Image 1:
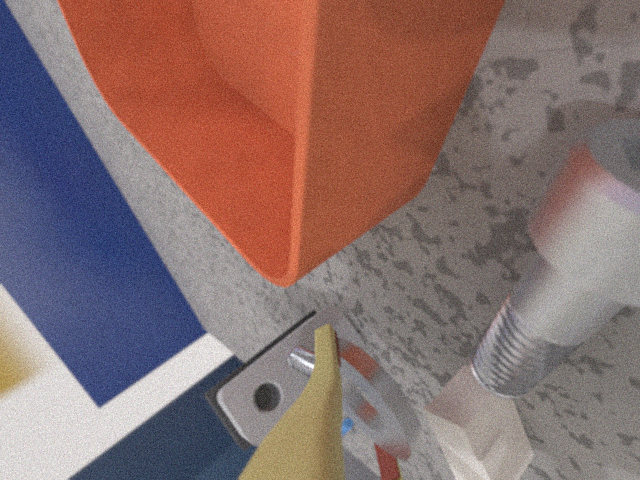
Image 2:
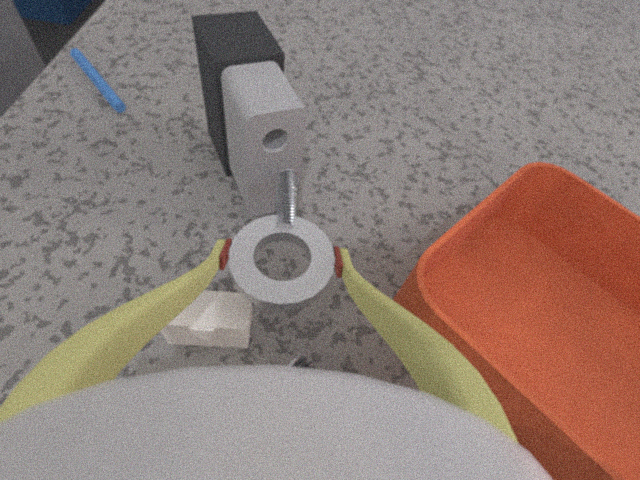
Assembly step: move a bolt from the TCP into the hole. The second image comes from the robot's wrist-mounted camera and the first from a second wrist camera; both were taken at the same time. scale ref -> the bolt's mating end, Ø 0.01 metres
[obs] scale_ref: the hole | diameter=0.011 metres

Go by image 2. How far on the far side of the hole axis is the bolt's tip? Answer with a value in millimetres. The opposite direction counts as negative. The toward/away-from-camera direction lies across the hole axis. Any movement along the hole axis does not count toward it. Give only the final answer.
+19.1
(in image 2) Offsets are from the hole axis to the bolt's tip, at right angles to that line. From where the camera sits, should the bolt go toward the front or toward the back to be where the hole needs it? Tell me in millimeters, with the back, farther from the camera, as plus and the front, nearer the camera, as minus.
-19.1 mm
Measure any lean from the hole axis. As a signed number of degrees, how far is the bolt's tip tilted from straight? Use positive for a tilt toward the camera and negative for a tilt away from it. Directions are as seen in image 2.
-11°
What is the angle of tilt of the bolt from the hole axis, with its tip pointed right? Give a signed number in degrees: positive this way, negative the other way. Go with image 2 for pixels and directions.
+22
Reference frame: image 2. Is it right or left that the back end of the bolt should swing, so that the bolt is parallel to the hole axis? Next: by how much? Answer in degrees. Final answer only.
22 degrees right
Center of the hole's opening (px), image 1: [268, 396]
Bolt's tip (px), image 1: [297, 356]
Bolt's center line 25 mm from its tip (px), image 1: [329, 374]
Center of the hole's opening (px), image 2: [275, 140]
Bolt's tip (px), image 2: [288, 175]
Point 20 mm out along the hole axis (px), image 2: [293, 173]
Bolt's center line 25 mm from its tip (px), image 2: [285, 217]
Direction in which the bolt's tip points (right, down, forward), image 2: [0.00, -0.81, 0.58]
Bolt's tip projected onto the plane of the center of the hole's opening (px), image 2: [285, 169]
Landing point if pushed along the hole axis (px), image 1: [295, 357]
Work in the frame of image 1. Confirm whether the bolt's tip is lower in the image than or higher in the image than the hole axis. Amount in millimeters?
15.7 mm higher
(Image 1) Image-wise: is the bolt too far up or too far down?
Too far up
